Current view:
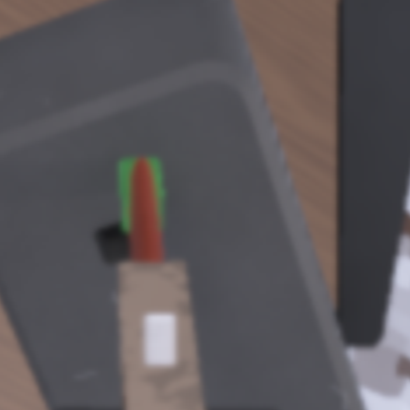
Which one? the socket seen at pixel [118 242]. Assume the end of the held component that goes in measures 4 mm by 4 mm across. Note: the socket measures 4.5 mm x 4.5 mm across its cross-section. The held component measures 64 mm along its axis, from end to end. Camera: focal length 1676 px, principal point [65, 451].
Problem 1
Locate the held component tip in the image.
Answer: [140, 175]
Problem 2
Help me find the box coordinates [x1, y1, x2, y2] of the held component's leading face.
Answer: [120, 156, 159, 194]
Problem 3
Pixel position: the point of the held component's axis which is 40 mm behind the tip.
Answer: [155, 360]
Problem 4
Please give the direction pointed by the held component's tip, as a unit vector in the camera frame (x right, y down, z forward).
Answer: [0.01, -0.52, 0.85]
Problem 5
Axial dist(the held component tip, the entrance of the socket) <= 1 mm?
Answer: Yes
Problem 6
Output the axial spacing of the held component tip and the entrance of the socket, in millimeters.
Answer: 0.4 mm
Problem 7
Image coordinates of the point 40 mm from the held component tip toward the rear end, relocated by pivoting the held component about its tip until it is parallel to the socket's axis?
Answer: [155, 360]
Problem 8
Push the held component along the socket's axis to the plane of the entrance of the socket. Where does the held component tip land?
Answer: [139, 174]
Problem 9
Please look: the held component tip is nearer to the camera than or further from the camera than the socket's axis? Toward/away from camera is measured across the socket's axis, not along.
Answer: Nearer
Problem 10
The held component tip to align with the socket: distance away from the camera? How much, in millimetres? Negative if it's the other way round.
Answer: 7.5
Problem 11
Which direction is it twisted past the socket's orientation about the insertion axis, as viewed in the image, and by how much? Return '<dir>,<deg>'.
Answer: clockwise,18
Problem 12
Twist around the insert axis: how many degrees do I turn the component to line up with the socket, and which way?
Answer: 18°, counterclockwise
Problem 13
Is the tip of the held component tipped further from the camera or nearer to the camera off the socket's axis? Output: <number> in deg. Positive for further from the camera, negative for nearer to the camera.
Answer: 0
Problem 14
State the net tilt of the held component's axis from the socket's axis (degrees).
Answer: 0°
